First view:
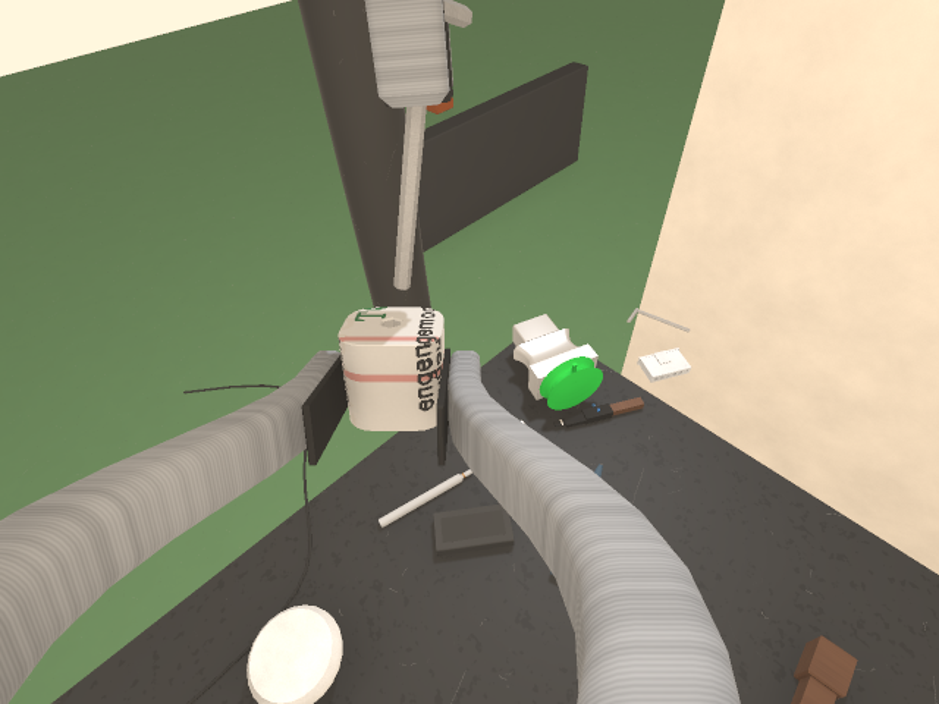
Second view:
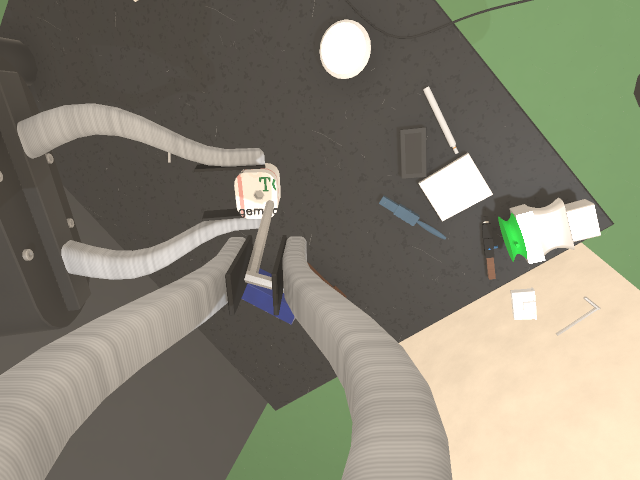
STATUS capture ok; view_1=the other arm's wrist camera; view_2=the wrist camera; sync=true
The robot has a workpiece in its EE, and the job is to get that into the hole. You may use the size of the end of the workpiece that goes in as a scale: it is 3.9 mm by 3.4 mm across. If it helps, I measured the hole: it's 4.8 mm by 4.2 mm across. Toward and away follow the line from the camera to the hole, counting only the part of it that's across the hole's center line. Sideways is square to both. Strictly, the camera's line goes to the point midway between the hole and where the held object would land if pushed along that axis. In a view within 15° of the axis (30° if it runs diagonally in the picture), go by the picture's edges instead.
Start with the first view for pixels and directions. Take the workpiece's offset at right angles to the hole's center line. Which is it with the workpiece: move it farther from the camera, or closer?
Move it closer to the camera, 5.6 mm.
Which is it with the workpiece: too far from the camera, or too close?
Too far from the camera, 5.6 mm.
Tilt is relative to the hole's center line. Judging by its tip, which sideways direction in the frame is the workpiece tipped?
Left
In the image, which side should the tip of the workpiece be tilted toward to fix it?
Right
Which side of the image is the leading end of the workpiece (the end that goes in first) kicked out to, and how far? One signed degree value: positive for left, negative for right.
8°
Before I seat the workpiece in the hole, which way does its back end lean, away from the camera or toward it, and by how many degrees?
Toward the camera, by 3 degrees.
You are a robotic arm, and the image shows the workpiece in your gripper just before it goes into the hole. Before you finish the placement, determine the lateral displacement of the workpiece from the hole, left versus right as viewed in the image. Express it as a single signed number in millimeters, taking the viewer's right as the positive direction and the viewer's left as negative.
+3.1 mm
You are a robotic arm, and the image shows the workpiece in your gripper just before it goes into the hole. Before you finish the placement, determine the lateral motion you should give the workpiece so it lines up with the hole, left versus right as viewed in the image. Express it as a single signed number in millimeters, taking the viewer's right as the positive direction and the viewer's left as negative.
-3.1 mm
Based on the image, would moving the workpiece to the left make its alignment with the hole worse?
No
